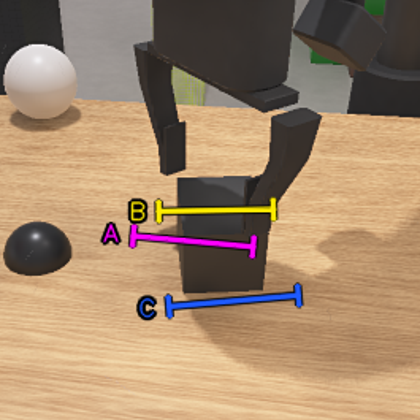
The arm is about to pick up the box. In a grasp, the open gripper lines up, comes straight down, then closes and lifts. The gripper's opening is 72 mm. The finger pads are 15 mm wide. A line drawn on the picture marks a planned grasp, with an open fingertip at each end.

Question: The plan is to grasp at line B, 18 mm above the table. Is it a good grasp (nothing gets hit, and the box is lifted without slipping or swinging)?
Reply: Yes
